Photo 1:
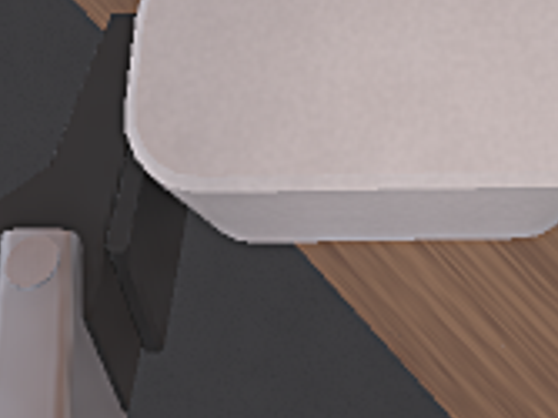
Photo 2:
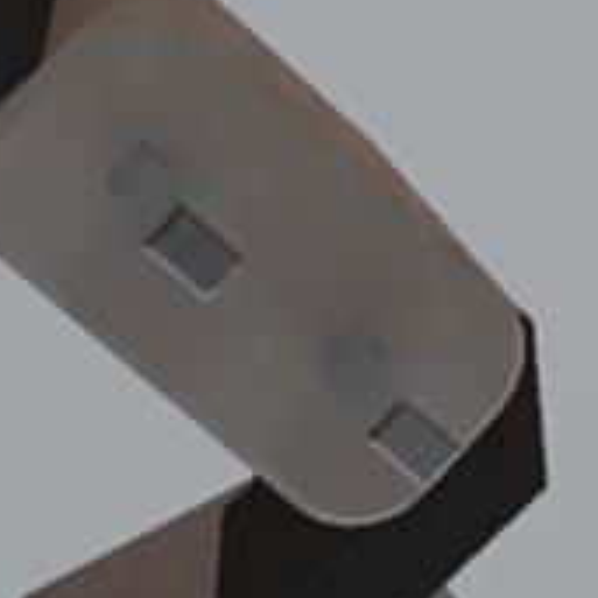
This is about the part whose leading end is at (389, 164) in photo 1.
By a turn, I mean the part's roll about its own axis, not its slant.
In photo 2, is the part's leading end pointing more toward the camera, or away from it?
Toward

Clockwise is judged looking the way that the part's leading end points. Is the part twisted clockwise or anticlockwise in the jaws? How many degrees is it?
1° anticlockwise

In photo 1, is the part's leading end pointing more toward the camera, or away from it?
Away

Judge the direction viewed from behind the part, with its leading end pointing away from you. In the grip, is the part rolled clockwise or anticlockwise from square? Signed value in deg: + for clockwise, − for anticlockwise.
-1
